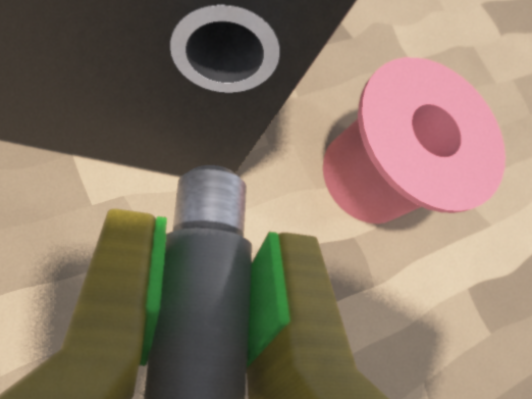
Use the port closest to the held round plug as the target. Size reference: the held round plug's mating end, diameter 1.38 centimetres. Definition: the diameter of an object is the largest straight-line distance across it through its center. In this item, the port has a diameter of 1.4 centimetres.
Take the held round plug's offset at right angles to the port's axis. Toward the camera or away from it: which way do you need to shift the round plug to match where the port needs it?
Toward
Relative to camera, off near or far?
Far
